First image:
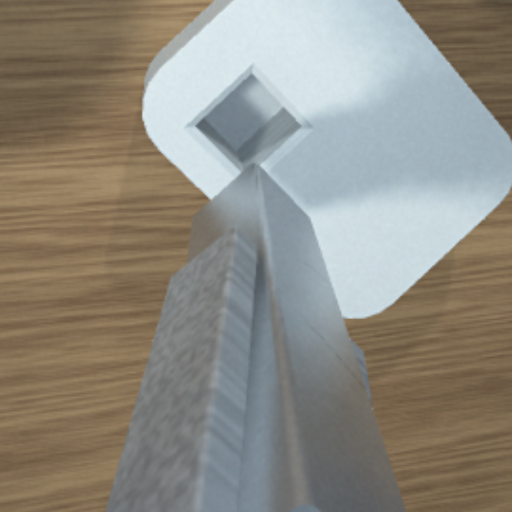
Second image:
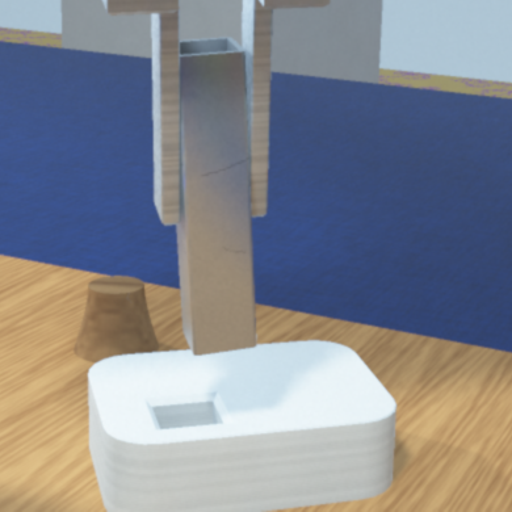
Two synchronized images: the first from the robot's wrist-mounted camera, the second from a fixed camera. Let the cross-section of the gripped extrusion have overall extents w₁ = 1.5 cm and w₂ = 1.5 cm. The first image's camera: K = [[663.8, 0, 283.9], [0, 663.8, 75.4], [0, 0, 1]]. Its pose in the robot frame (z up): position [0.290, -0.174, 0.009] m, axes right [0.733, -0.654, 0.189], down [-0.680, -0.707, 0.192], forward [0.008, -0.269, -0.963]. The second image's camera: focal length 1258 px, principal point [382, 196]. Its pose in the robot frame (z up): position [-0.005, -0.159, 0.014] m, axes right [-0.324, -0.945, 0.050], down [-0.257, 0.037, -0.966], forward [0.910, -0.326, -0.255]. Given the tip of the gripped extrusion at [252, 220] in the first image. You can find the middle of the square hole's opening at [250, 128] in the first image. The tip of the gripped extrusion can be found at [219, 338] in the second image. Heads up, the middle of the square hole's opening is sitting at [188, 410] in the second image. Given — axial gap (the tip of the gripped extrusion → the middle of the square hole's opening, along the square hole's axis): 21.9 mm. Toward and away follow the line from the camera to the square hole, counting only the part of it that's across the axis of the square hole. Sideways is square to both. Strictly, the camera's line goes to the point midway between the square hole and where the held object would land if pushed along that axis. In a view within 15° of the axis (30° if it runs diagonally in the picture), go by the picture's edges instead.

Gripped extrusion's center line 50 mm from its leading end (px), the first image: [273, 424]
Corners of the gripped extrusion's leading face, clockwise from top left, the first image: [189, 219], [254, 160], [313, 221], [249, 278]
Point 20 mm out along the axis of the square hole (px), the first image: [266, 159]
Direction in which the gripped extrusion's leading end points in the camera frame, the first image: [-0.09, -0.18, 0.98]
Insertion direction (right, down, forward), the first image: [-0.19, -0.19, 0.96]
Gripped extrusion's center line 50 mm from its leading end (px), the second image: [209, 135]
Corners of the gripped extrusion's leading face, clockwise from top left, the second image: [182, 329], [243, 320], [257, 347], [193, 356]
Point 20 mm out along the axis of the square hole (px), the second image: [189, 334]
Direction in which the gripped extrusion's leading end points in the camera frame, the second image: [0.00, 0.94, 0.34]
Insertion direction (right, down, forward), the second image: [-0.05, 0.97, 0.26]
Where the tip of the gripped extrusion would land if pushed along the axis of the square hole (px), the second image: [217, 423]
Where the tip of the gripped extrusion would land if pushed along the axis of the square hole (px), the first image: [236, 176]
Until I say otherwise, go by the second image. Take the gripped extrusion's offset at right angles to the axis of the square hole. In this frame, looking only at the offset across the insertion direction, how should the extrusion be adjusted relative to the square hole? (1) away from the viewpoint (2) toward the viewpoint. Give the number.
1
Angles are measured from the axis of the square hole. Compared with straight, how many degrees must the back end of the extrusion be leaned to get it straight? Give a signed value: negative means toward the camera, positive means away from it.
+5°
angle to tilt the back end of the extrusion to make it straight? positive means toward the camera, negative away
-5°
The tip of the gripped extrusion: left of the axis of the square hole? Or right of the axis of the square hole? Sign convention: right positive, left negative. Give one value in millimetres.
7.2
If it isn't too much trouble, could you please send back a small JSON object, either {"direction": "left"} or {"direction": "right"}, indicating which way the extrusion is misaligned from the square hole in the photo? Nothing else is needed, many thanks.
{"direction": "right"}
